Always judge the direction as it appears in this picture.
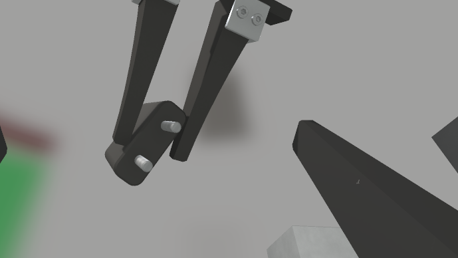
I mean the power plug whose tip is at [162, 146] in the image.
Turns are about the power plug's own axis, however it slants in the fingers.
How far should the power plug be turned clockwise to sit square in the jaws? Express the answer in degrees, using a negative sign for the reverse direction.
-21
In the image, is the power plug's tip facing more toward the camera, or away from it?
Toward
